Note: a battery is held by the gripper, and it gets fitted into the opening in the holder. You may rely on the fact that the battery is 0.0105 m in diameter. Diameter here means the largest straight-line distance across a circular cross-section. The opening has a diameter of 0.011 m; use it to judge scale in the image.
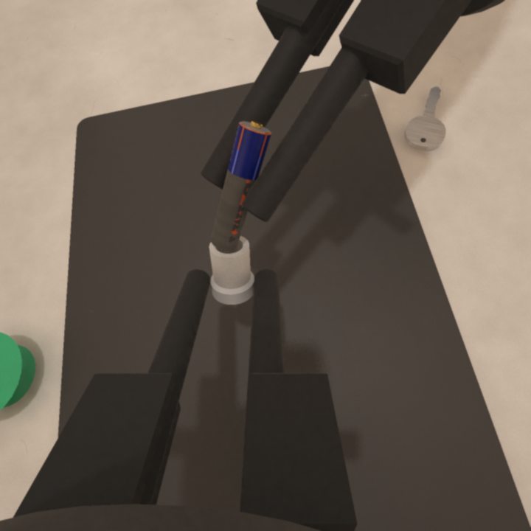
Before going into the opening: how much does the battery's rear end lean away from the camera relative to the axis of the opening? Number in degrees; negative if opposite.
1
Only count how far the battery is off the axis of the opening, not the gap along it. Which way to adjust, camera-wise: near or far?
Far.
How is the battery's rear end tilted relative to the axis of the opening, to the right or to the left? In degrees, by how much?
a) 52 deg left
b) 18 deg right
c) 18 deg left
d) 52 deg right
b
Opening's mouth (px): (229, 245)
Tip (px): (223, 243)
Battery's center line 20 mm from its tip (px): (236, 196)
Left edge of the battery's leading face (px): (211, 241)
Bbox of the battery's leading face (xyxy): [211, 236, 236, 251]
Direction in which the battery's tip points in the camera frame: [-0.30, 0.79, 0.54]
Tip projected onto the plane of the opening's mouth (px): (224, 248)
